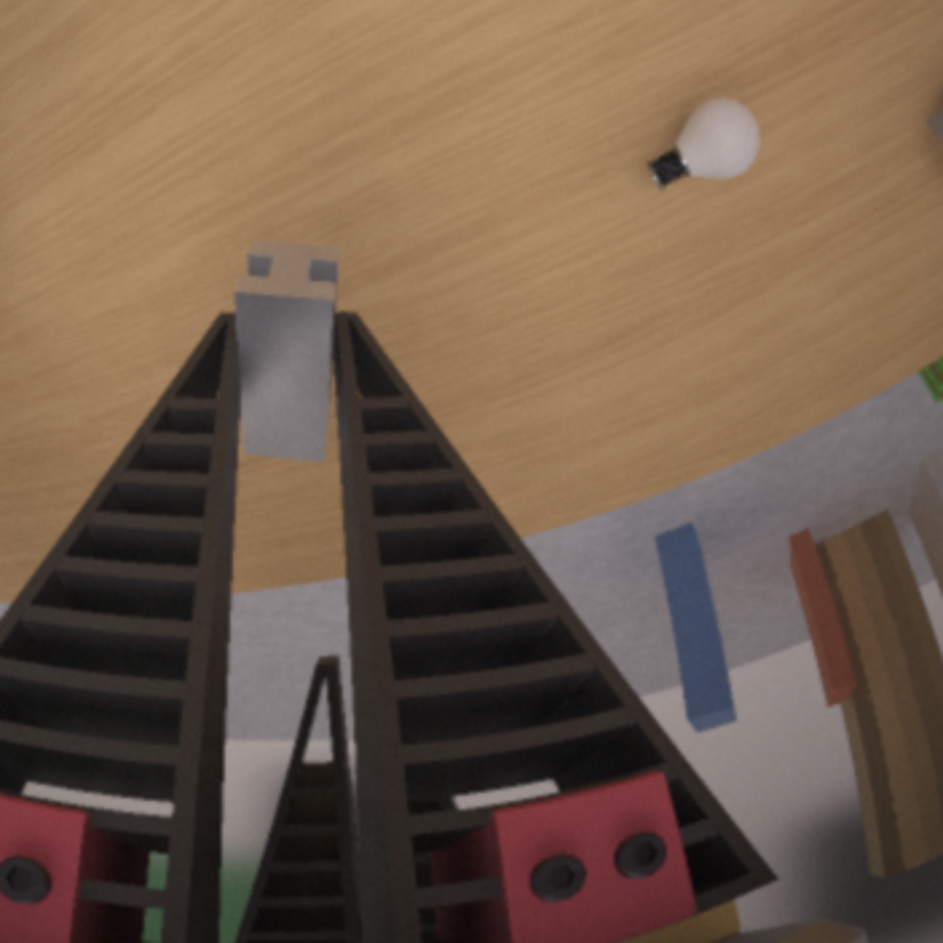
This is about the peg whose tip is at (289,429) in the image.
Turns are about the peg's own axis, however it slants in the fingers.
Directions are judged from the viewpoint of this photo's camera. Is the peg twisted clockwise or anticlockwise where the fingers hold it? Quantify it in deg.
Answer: clockwise, 8°
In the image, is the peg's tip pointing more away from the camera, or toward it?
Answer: away
